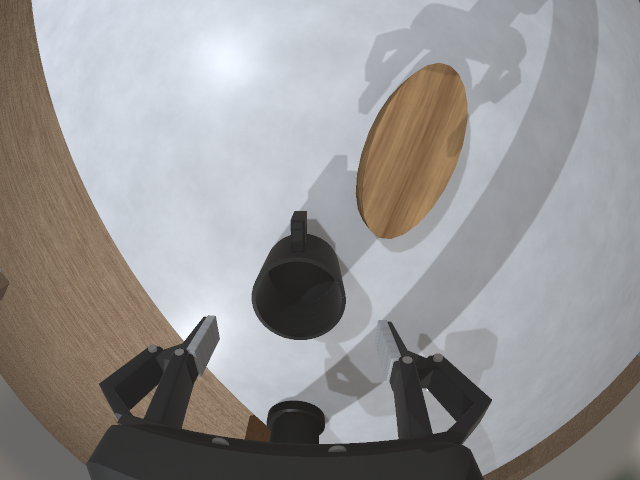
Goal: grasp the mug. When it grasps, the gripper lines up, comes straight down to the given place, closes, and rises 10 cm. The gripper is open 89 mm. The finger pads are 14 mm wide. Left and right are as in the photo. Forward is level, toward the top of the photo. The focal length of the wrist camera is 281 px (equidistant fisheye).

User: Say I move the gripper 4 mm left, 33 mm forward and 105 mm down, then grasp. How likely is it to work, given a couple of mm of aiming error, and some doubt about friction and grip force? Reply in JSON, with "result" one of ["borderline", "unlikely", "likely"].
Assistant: {"result": "likely"}

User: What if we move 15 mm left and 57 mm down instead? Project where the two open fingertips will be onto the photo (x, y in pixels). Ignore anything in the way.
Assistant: [222, 284] and [340, 288]

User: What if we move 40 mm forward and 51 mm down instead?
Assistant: [234, 235] and [365, 237]

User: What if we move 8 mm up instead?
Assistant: [214, 335] and [378, 339]

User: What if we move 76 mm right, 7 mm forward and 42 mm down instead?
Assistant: [345, 286] and [463, 283]

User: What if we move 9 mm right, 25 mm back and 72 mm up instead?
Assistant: [206, 463] and [417, 466]

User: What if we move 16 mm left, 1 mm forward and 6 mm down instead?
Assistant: [196, 318] and [346, 324]

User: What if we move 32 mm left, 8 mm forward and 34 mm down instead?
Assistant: [188, 288] and [317, 293]

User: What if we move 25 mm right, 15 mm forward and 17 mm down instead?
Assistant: [262, 293] and [412, 293]
